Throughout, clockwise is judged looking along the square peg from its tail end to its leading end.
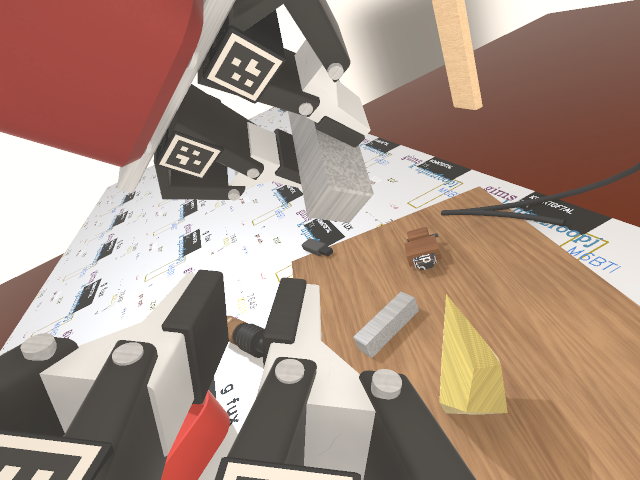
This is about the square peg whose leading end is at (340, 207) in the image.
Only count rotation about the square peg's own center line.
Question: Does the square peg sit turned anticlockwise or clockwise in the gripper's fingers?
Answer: clockwise
